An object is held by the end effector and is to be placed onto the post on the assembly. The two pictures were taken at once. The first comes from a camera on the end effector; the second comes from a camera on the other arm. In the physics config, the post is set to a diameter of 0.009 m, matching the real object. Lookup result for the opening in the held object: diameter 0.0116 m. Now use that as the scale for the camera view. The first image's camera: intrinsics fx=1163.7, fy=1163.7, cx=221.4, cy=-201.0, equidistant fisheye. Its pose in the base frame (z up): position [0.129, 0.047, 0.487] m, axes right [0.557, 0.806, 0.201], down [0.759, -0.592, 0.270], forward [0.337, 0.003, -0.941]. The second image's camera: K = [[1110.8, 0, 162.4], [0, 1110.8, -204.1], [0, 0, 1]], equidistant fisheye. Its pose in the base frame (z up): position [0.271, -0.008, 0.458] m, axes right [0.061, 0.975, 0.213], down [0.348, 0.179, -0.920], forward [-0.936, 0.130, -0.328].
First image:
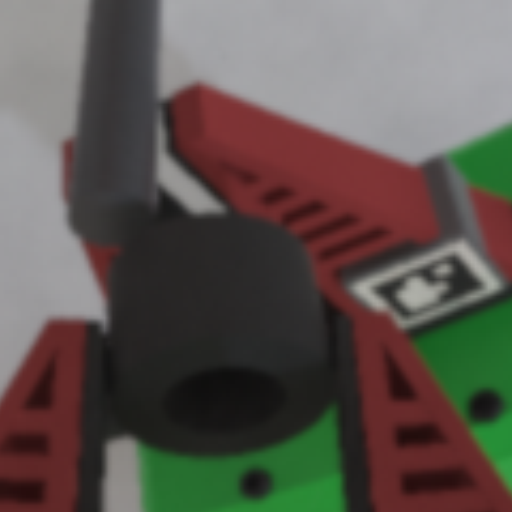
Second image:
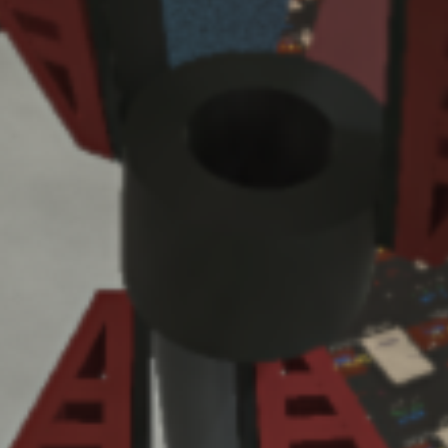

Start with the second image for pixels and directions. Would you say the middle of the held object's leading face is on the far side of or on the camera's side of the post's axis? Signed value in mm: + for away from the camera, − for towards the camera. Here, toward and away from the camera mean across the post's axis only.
-11
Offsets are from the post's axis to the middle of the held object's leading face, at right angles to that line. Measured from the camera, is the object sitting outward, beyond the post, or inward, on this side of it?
Inward
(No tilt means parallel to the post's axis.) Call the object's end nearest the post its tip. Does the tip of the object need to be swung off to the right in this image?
Yes.
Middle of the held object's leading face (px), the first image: [209, 279]
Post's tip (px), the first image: [111, 220]
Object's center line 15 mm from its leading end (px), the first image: [224, 397]
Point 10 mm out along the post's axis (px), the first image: [106, 300]
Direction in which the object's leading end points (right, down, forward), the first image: [-0.10, -0.44, 0.89]
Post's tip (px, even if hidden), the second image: [184, 201]
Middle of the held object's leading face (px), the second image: [245, 266]
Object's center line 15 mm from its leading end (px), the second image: [261, 140]
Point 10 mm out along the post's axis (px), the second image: [178, 124]
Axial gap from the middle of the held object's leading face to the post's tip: 3 mm
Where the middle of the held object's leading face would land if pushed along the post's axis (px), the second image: [246, 284]
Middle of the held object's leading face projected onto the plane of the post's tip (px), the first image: [209, 259]
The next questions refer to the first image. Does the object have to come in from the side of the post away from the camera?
Yes
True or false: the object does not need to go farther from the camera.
True
